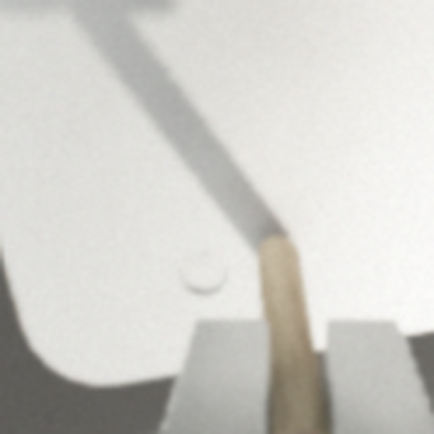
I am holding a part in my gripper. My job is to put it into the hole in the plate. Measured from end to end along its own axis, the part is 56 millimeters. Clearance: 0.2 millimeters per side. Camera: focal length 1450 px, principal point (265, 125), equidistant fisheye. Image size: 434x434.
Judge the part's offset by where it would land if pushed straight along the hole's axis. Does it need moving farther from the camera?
Yes.
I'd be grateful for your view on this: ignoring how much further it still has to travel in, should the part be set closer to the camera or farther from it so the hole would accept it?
farther
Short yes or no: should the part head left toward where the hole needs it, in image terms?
Yes
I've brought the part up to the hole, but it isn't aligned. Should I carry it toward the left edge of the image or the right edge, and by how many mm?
The left edge, 9.4 mm
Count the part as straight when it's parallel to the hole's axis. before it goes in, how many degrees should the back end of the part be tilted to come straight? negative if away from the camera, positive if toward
-6°
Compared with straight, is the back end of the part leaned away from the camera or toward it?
Toward the camera
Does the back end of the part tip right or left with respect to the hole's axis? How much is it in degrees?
1° right
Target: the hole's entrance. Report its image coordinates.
(203, 274)
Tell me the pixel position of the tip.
(278, 256)
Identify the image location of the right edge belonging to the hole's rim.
(226, 275)
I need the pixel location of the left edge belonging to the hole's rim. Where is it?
(180, 273)
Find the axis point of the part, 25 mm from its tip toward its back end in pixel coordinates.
(287, 329)
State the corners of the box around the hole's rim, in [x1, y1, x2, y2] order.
[180, 253, 226, 295]
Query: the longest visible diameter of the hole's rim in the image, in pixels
46
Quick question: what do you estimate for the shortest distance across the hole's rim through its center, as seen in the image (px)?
41
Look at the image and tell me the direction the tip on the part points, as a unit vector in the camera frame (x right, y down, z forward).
[-0.03, -0.23, 0.97]
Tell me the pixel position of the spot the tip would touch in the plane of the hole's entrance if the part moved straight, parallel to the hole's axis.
(278, 250)
